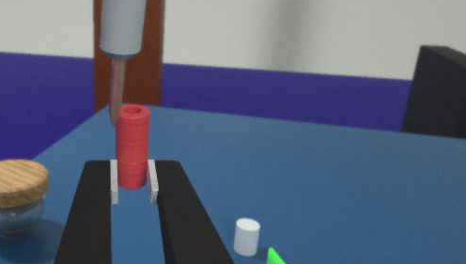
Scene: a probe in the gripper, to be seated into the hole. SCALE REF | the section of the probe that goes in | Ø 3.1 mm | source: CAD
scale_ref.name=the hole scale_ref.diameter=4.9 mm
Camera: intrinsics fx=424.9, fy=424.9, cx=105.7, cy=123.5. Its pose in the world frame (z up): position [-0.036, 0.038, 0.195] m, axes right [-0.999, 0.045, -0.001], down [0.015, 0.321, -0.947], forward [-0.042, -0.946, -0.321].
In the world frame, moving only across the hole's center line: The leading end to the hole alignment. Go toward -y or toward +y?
-y
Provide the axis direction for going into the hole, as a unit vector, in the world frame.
[-0.01, -0.12, -0.99]
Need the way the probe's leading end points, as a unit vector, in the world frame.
[0.06, -0.19, -0.98]
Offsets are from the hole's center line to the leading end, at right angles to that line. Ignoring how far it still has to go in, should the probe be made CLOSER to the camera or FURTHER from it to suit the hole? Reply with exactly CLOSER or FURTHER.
FURTHER
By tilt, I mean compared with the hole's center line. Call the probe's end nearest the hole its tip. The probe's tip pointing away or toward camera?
away
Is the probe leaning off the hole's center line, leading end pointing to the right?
no
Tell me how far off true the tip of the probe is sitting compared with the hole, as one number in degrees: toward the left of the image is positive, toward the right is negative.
4°
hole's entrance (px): (132, 110)
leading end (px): (113, 127)
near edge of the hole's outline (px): (132, 113)
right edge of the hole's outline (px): (141, 110)
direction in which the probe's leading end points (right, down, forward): [-0.06, 0.87, 0.49]
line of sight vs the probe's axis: 60°
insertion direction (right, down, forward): [0.01, 0.90, 0.43]
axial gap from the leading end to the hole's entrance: 2 mm
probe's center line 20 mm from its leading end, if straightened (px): (113, 50)
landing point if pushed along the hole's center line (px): (113, 132)
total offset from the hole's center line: 15 mm
